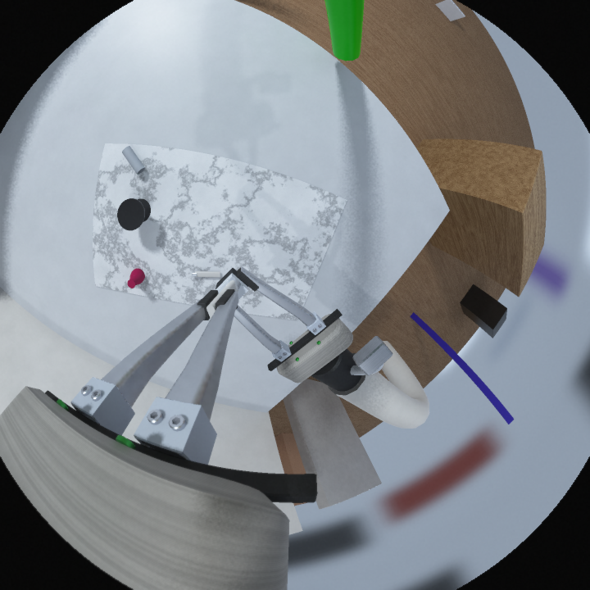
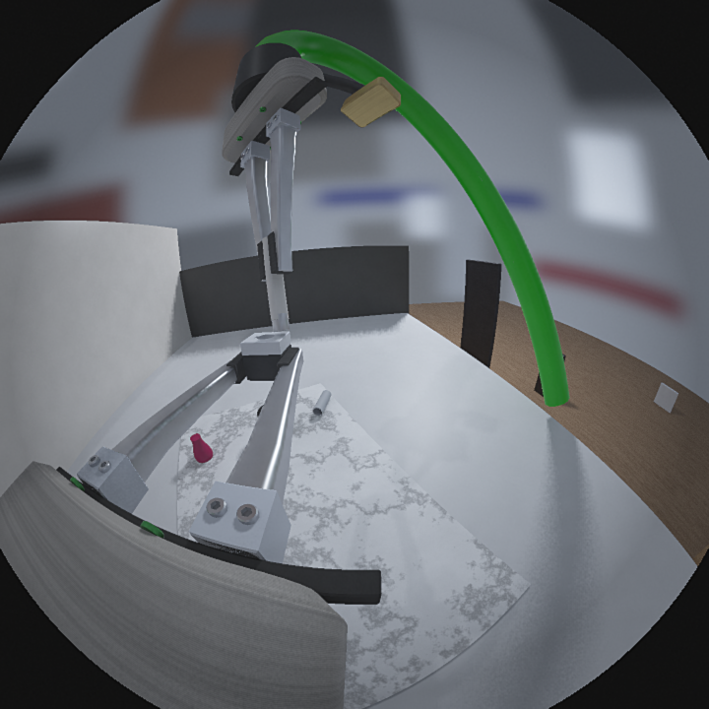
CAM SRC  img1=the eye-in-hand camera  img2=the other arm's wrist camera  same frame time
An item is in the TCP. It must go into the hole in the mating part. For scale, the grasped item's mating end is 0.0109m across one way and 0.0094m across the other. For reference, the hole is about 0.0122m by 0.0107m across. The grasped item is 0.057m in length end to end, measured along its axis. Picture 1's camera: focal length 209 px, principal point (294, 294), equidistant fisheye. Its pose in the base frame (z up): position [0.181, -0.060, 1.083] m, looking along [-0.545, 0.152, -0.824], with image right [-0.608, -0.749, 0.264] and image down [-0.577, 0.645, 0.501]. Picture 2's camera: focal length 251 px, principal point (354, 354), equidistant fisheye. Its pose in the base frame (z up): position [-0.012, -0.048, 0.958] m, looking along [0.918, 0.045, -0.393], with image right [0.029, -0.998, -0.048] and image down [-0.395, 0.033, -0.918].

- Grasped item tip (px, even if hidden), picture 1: (235, 284)
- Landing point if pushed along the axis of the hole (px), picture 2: (282, 334)
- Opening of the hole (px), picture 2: (265, 336)
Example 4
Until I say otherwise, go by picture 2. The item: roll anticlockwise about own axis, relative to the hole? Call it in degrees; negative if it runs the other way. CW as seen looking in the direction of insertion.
-28
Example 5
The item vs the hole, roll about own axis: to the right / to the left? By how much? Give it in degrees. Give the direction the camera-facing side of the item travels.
28° left
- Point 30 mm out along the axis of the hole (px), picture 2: (259, 284)
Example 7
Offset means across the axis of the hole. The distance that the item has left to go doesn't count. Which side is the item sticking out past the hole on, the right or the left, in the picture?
right
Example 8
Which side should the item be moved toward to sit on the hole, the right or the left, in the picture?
left
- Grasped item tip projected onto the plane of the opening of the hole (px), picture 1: (235, 283)
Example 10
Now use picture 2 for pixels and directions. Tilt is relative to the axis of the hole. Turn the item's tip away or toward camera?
away
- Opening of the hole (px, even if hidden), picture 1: (231, 292)
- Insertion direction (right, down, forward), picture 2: [0.04, 0.94, 0.34]
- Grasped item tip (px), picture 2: (281, 330)
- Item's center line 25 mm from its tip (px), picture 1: (227, 295)
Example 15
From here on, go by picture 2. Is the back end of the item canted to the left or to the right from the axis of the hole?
Left
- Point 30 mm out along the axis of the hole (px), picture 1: (230, 309)
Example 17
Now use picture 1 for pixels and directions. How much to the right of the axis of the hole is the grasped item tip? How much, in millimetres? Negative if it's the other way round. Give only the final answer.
3.7
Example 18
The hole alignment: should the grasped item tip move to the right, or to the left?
Left
